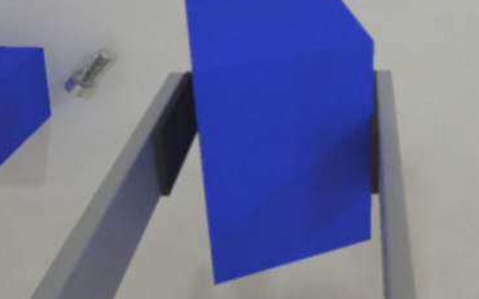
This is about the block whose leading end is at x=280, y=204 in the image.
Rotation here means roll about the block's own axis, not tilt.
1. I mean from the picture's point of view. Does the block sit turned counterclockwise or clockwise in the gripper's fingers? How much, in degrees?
19 degrees counterclockwise
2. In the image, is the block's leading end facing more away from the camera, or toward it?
Away
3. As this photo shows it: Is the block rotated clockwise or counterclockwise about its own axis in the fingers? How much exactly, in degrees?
19 degrees counterclockwise
